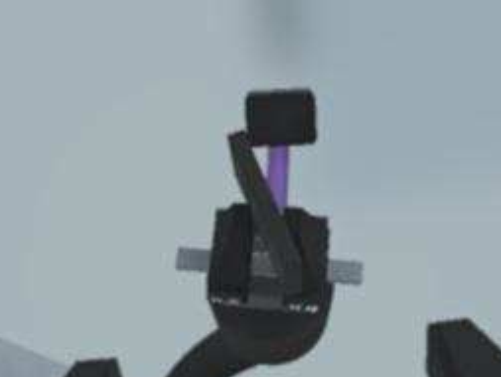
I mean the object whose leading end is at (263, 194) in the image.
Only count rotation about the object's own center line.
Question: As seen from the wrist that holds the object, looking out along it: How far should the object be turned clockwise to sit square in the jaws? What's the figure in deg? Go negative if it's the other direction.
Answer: -27.2

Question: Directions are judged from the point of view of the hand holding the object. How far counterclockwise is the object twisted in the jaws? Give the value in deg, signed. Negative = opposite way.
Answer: -27.2
